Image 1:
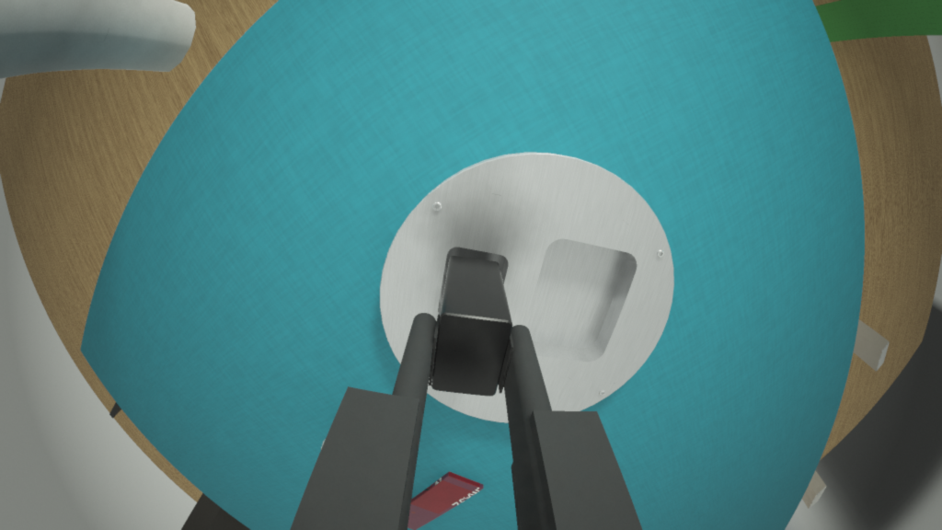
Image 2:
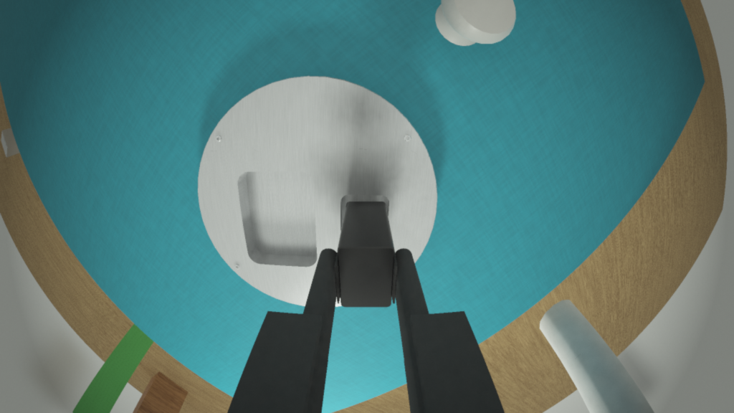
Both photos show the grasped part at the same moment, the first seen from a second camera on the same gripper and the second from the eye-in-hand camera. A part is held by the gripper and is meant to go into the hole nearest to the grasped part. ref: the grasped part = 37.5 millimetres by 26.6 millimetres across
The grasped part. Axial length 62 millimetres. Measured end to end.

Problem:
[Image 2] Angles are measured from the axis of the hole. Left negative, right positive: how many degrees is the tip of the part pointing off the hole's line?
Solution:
2°
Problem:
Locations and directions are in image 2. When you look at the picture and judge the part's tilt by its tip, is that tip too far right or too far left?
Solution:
The tip is too far right.
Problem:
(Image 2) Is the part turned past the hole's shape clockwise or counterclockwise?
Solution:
counterclockwise
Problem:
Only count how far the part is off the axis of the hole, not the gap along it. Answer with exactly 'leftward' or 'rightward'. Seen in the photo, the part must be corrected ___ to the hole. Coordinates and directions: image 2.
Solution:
leftward
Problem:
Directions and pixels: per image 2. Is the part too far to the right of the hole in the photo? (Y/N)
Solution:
Y
